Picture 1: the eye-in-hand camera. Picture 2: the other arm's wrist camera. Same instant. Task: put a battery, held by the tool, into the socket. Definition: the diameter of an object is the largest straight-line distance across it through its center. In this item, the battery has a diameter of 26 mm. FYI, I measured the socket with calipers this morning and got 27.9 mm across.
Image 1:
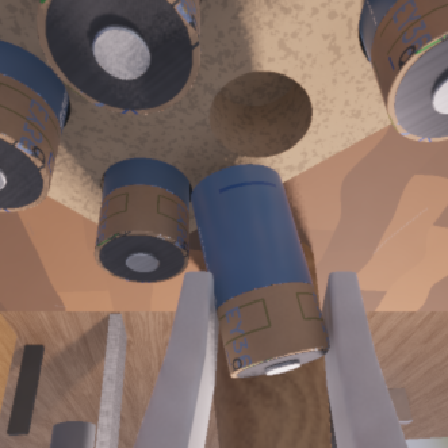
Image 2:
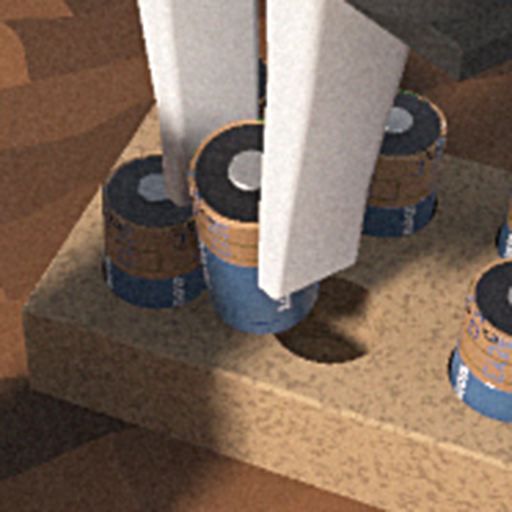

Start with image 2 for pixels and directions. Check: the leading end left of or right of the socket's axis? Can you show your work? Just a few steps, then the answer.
Leading end at (262, 284), socket at (327, 318)
Gap along the axis ≈ 12.8 mm
Pushed straight in, it lands at (260, 320)
Its miss has a component of 66.1 px left
Scale that way ≈ 4.2 px/mm
Offset = 66.1 / 4.2 = 15.7 mm
Answer: left

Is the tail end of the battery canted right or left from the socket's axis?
left

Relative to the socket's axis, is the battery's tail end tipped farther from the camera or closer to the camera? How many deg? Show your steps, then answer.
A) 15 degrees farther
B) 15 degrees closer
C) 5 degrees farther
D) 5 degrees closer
If it were straight, the battery would be seen about 42° from end-on
It's seen about 27° from end-on
Its tail end leans 42 - 27 = 15° closer to the camera, so its leading end points farther from the camera
Answer: B

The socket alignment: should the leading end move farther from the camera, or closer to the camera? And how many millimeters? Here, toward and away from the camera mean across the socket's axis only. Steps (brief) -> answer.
Image 2: leading end at (262, 284), socket at (327, 318)
Image 1: leading end at (236, 190), socket at (261, 118)
Let g be the gap along the axis, d the offset away from image 2's camera, and s the offset to the right in image 2
s ≈ -15.7 mm
In image 2 it looks 6.2 mm out along the axis: 0.66 g + 0.75 d + 0.03 s = 6.2
In image 1 it looks 18.0 mm out along the axis: 0.63 g - 0.55 d - 0.56 s = 18.0
Solving: g = 12.7 mm, d = -2.2 mm
Answer: farther, 2.2 mm

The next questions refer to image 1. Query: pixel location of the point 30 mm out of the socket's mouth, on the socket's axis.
(271, 203)

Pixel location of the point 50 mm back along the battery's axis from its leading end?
(282, 364)

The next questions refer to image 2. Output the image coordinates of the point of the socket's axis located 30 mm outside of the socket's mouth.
(337, 231)

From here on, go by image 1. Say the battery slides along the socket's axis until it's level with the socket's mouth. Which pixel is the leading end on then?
(234, 158)

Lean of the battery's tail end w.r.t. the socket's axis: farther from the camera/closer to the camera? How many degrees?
farther, 13 degrees

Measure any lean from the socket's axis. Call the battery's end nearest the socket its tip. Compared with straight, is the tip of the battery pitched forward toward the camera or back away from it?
The tip is pitched forward toward the camera.

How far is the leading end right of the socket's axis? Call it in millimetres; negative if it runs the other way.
-8.7

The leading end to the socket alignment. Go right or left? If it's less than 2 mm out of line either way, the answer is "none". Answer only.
right
